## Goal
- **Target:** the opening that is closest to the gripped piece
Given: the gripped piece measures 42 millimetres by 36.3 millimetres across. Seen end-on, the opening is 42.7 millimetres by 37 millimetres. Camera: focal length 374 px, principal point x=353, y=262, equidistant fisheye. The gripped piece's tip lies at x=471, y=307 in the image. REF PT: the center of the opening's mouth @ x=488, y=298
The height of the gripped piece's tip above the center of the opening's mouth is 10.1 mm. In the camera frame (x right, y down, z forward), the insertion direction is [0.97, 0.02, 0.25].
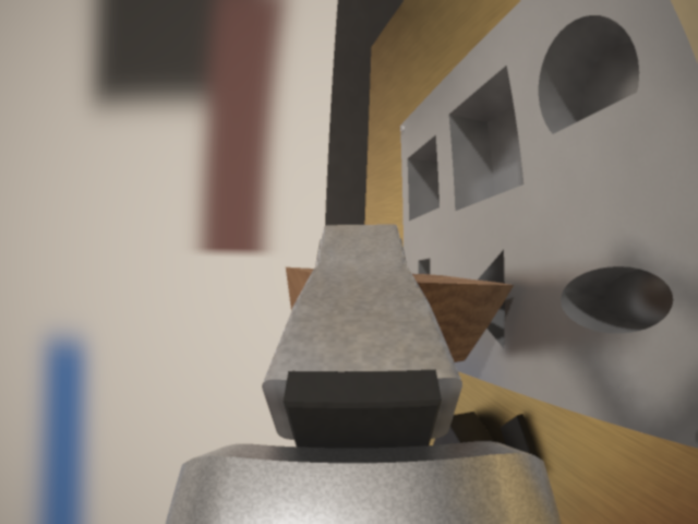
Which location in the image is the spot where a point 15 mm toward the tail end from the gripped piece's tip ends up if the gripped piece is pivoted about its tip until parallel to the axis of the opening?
x=441, y=308
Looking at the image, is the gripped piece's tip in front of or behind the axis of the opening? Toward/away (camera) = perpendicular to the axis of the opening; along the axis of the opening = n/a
In front
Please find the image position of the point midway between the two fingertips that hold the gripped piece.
x=361, y=304
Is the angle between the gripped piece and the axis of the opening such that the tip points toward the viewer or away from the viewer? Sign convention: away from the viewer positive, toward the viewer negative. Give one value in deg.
17.5
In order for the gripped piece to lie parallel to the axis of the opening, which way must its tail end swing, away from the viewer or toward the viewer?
Away
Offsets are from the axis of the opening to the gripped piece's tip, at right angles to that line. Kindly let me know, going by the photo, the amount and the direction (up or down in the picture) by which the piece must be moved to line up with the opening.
Up, 3.5 mm
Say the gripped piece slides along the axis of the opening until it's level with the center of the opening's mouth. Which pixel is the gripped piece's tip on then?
x=490, y=306
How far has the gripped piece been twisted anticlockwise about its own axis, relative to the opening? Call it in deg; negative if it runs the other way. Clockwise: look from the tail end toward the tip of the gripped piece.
-37.5
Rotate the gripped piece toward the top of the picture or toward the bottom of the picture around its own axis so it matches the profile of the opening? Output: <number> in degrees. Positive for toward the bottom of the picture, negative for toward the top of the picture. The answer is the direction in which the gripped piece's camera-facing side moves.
-37.5
